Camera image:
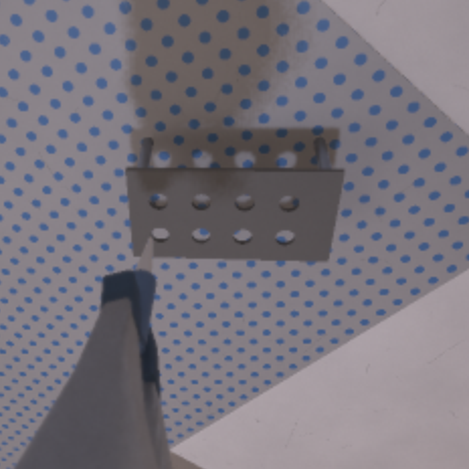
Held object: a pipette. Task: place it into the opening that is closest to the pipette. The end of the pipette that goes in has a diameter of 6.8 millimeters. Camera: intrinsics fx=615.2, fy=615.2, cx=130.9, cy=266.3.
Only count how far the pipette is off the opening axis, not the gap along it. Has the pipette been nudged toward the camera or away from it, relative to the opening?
Toward it

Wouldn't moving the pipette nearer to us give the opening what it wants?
No

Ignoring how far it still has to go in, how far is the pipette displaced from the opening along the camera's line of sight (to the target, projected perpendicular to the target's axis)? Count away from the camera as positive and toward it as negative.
-5.5 mm

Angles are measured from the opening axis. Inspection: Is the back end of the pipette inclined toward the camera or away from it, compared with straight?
The back end is inclined 13° toward the camera.

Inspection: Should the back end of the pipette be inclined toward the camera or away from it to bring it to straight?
The back end should be inclined 13° away from the camera.
